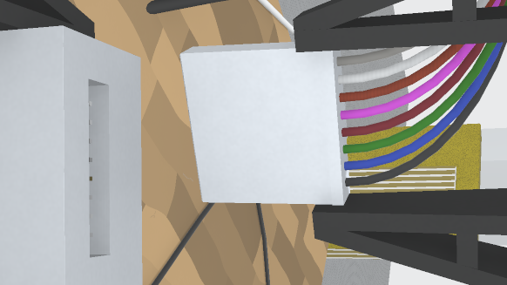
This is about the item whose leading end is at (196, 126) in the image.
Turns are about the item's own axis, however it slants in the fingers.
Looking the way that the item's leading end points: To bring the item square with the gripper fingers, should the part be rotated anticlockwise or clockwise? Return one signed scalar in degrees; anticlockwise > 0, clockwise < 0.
0
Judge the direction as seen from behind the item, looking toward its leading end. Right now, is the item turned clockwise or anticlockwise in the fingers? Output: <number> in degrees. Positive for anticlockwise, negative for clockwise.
0
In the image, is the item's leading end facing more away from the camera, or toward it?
Away
